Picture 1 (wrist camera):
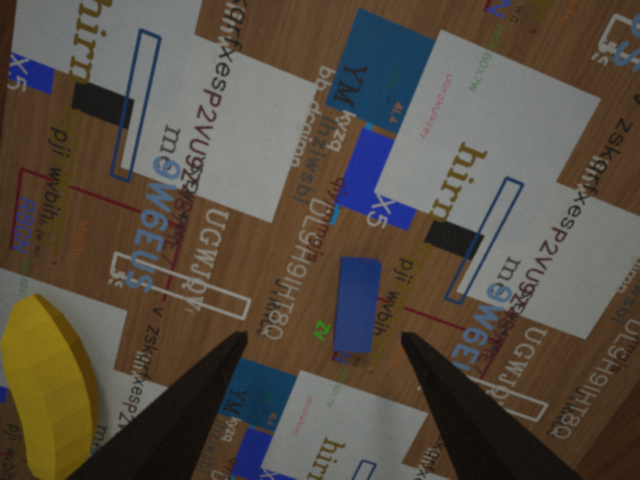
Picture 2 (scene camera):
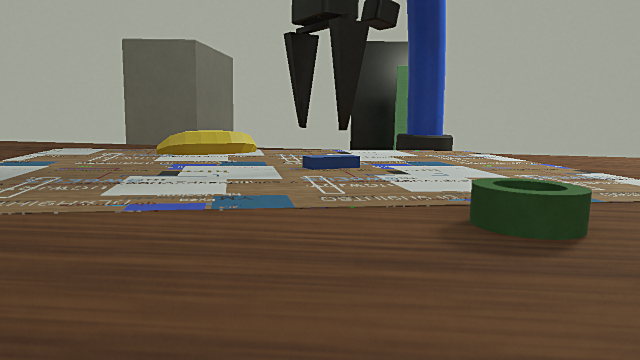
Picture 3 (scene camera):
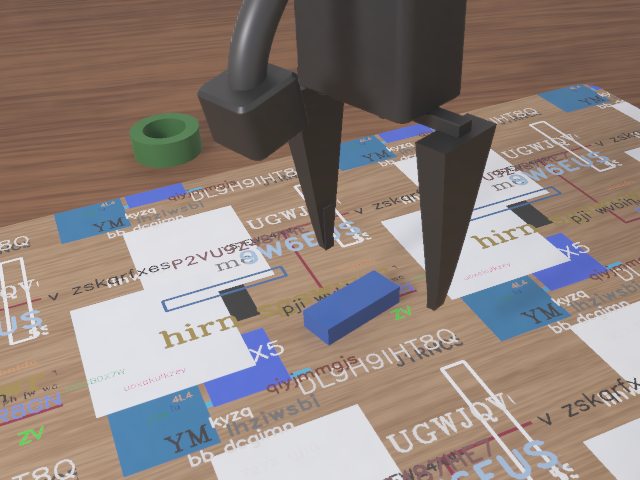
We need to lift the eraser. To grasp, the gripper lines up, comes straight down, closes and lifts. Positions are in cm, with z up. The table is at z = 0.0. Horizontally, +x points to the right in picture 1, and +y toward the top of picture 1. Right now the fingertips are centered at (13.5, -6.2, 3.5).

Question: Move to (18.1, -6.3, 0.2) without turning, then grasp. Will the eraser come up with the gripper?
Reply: No
